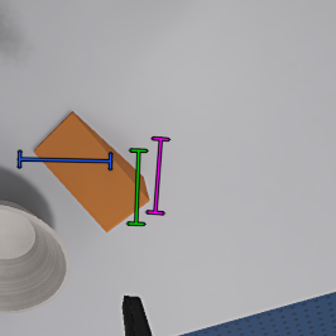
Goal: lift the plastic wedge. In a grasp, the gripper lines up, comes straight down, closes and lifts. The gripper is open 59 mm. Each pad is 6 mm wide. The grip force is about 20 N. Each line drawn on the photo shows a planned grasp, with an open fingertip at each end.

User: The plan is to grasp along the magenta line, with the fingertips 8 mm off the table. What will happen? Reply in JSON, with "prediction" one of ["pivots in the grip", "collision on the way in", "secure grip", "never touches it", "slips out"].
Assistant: {"prediction": "never touches it"}
